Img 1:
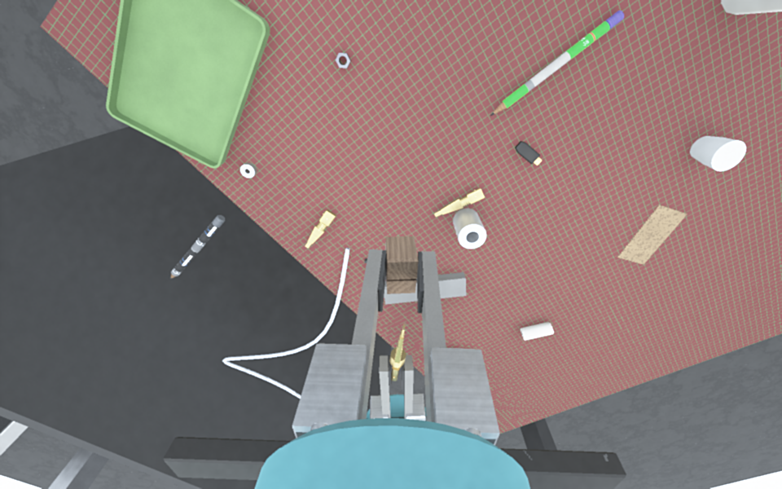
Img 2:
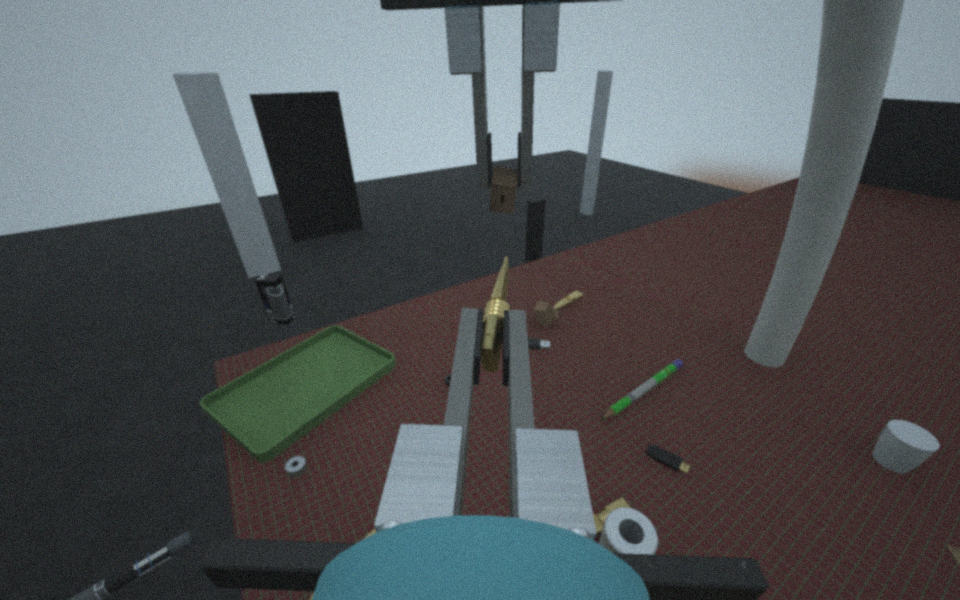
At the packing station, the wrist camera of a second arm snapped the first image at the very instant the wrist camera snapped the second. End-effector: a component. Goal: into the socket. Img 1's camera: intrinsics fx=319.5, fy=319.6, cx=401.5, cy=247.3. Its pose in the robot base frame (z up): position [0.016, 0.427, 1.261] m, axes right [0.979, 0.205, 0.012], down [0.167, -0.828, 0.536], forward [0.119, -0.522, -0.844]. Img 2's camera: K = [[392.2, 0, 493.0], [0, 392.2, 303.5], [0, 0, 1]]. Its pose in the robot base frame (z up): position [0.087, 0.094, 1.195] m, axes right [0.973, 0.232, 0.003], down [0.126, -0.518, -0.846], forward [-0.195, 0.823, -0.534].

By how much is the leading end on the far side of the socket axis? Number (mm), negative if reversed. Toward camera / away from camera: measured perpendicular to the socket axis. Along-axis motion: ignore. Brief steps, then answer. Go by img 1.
Img 1: leading end at (403, 327), socket at (399, 280)
Img 2: leading end at (506, 260), socket at (502, 199)
Let g be the gap along the axis, d the offset away from img 1's camera, and s the offset to the right in img 1
s ≈ 4.3 mm
In img 1 it looks 31.0 mm out along the axis: 0.67 g - 0.74 d + 0.01 s = 31.0
In img 2 it looks 29.6 mm out along the axis: 0.45 g + 0.88 d - 0.13 s = 29.6
Solving: g = 53.7 mm, d = 6.8 mm
Final answer: +6.8
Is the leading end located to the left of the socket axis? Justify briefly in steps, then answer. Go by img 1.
Leading end at (403, 327), socket at (399, 280)
Gap along the axis ≈ 53.4 mm
Pushed straight in, it lands at (408, 272)
Its miss has a component of 7.7 px to the right
Scale that way ≈ 1.79 px/mm
Offset = 7.7 / 1.79 = 4.3 mm
Final answer: no
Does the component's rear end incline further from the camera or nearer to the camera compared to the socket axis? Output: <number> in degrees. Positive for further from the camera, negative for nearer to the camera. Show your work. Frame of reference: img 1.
Leading end at (403, 327)
50 mm back along its center line: (396, 363)
If it were straight, that would be at (401, 364)
The difference has a component of 0.7 px further from the camera
At about 1.2 px/mm, that's 0.7 / 1.2 = 0.6 mm
Its rear end leans asin(0.6 / 50) = 1° that way, so its leading end points nearer to the camera
Final answer: +1
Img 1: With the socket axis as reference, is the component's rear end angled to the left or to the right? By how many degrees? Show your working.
Leading end at (403, 327)
50 mm back along its center line: (396, 363)
If it were straight, that would be at (401, 364)
The difference has a component of 4.5 px to the left
At about 1.28 px/mm, that's 4.5 / 1.28 = 3.5 mm
Its rear end leans asin(3.5 / 50) = 4° that way, so its leading end points to the right
Final answer: left, 4°
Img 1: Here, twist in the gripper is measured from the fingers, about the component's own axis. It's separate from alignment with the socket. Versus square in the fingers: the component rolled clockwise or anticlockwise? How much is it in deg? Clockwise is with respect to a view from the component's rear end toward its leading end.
Unclear from this view: somewhere between 0° and 30° anticlockwise. A closer look or another angle would help.
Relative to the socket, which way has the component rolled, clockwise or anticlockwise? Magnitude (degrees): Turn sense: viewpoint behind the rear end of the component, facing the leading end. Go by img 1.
Can't tell exactly from this view: somewhere between 6° clockwise and 24° anticlockwise. A closer look or another angle would help.
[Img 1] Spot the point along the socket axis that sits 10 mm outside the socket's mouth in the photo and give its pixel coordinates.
(399, 292)
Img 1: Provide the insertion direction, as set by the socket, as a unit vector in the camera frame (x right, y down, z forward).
[0.04, -0.74, -0.67]
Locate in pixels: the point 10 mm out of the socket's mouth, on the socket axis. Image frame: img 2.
(502, 207)
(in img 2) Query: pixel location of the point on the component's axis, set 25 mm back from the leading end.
(501, 292)
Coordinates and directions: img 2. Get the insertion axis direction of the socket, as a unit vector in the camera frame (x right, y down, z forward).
[0.06, -0.66, 0.74]
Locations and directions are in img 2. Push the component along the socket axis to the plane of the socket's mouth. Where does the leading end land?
(510, 209)
